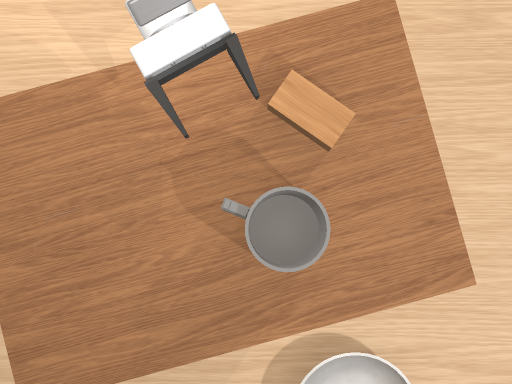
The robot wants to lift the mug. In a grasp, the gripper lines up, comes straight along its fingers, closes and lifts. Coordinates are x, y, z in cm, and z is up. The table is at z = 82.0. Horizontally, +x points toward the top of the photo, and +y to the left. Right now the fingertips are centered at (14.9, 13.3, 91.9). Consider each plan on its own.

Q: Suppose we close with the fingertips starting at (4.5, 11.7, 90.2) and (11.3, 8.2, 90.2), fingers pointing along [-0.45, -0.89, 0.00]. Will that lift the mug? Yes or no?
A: Yes

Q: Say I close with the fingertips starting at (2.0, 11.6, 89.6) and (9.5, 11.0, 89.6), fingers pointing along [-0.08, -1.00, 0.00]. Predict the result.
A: It's held firmly, and lifts cleanly.

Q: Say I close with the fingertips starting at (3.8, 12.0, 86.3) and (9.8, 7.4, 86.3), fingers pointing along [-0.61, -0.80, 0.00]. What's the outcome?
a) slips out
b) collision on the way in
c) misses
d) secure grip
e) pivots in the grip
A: d

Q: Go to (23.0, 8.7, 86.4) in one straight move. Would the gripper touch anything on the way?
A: No.
